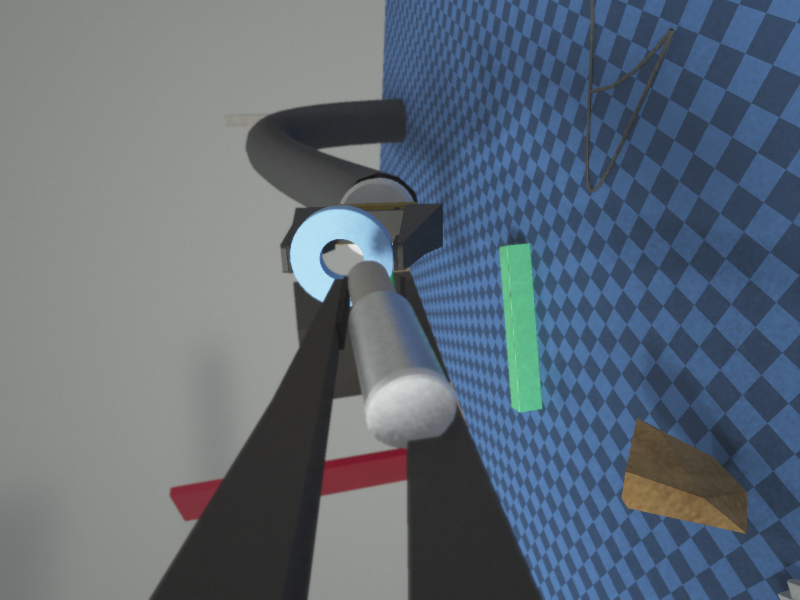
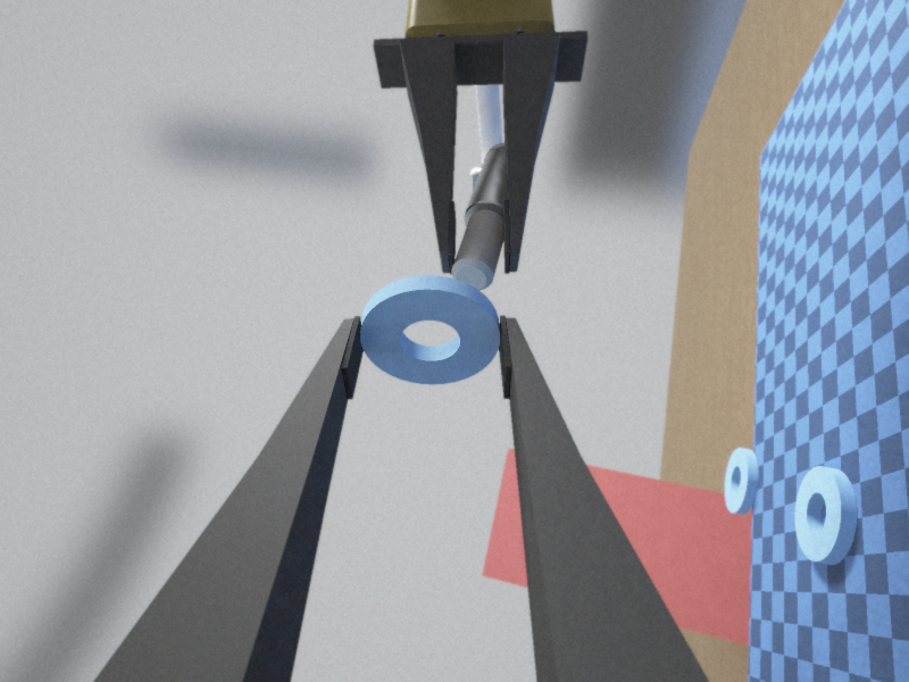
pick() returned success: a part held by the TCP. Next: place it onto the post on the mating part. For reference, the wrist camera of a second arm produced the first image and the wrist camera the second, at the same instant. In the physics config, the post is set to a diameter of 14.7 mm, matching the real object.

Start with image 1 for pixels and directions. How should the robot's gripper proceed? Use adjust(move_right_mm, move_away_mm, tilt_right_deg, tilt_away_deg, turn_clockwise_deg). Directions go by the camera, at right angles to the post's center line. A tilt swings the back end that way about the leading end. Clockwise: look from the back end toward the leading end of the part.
adjust(7.4, -1.8, -12, -4, 0)
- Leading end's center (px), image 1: (341, 260)
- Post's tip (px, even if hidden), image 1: (367, 277)
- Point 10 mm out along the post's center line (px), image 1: (363, 267)
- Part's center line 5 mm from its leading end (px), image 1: (343, 256)
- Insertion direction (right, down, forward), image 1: [0.19, 0.43, -0.88]
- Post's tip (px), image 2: (471, 278)
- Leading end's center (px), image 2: (430, 326)
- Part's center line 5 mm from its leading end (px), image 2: (430, 338)
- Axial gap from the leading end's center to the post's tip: 27.0 mm
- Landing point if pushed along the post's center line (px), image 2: (451, 269)
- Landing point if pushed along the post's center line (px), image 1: (348, 287)
